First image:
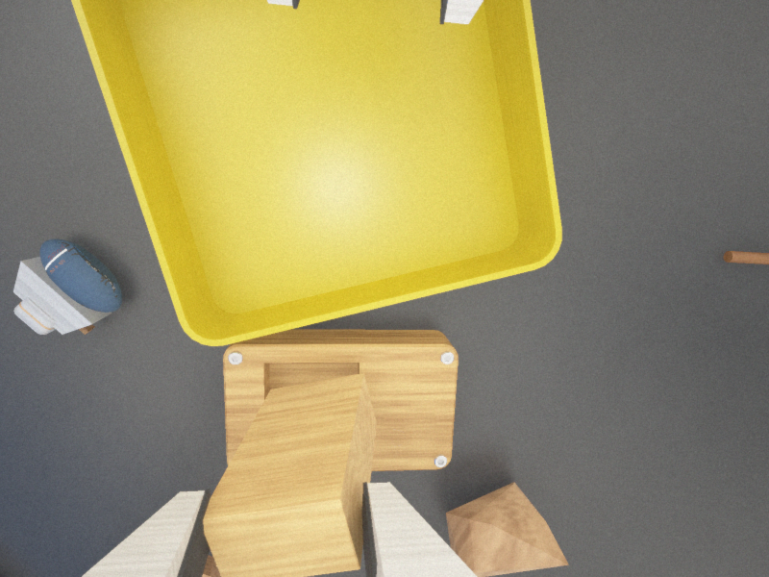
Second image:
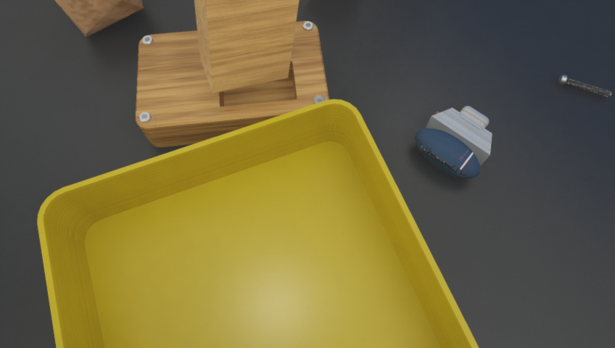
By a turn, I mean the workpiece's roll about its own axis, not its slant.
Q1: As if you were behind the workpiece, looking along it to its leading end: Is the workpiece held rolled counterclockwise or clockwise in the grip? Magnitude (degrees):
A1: counterclockwise, 15 degrees
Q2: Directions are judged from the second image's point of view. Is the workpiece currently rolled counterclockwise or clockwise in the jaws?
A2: counterclockwise
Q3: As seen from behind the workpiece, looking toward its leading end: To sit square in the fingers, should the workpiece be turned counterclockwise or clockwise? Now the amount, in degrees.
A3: clockwise, 15 degrees
